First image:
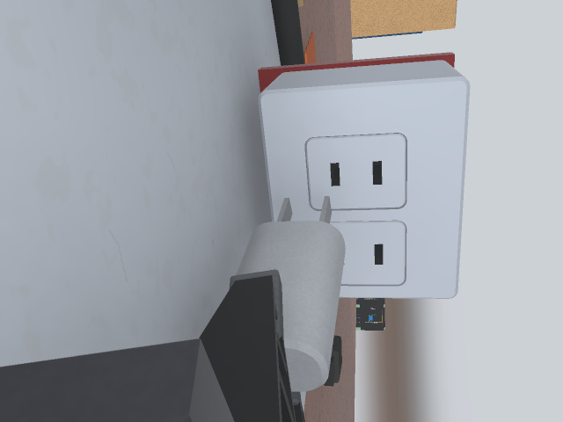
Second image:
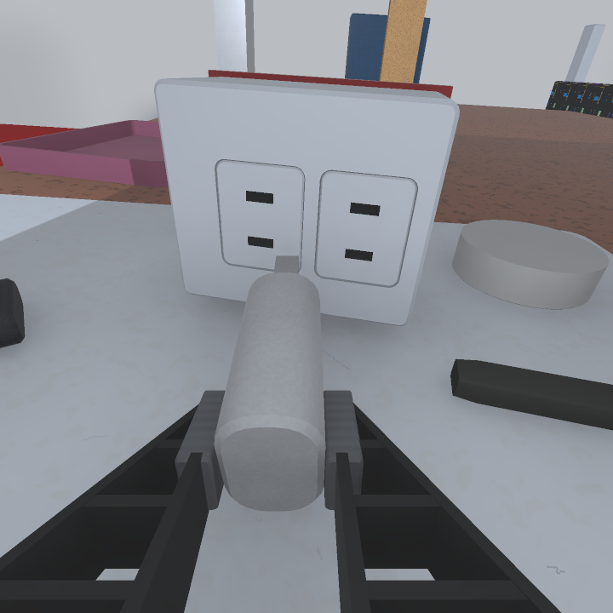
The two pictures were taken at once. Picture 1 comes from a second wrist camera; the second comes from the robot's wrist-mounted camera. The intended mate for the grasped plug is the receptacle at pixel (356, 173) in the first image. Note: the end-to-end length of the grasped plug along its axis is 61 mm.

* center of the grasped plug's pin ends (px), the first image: (308, 204)
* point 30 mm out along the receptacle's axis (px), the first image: (353, 214)
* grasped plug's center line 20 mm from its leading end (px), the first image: (297, 245)
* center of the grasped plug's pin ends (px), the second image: (288, 277)
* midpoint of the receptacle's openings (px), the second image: (260, 220)
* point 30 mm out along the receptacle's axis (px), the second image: (216, 266)
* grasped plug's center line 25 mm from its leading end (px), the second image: (283, 331)
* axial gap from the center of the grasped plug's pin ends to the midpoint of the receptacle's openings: 2 mm
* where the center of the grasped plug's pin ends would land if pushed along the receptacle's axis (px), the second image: (290, 274)
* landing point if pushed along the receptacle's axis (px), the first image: (309, 202)
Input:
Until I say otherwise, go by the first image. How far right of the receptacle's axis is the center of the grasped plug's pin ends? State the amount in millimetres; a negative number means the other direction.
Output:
-13
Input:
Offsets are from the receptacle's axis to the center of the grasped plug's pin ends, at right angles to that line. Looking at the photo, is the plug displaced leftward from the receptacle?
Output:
Yes
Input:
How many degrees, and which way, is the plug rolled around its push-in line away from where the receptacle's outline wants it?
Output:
3° counterclockwise.
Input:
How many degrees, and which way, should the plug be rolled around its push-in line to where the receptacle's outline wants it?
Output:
3° clockwise.
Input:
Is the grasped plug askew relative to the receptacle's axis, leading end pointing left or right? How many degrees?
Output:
1° right
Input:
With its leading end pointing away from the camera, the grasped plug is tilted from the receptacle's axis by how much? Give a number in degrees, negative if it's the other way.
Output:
-12
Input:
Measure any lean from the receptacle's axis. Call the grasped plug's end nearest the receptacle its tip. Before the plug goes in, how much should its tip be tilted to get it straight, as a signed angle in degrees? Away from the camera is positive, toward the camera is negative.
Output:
+12°
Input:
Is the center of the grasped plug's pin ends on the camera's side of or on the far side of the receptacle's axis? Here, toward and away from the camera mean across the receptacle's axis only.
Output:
far side
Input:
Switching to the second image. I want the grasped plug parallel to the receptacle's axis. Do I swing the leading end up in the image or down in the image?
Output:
down
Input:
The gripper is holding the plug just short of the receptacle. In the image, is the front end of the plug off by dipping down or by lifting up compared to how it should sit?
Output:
up
